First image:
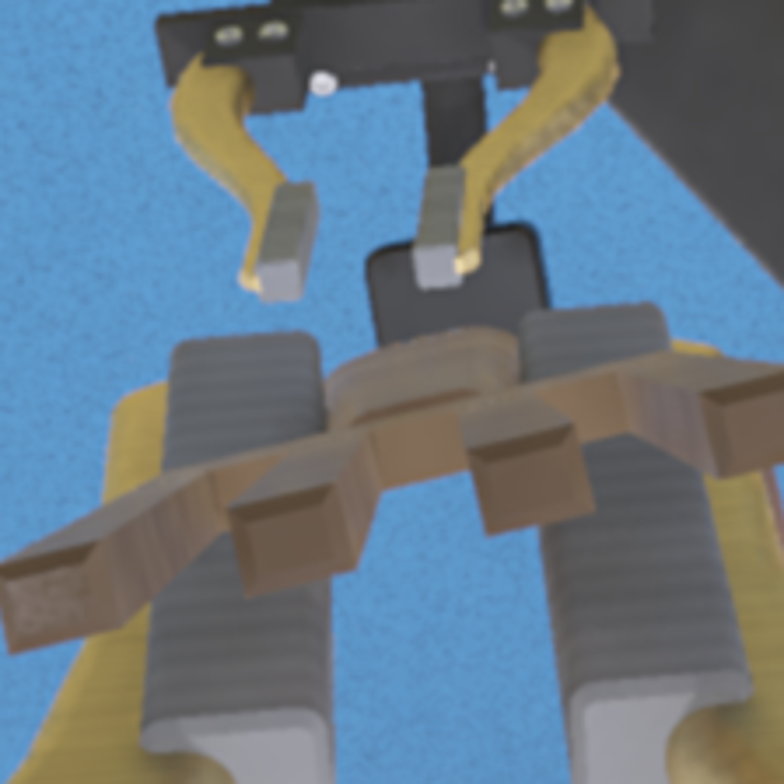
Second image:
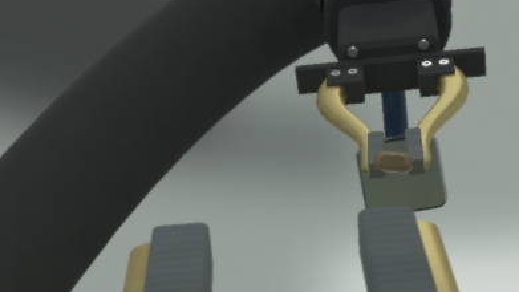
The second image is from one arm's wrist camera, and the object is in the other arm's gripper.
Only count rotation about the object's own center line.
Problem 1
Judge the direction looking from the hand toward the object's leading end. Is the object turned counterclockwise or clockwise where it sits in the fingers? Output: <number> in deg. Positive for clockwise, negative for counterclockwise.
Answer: -9
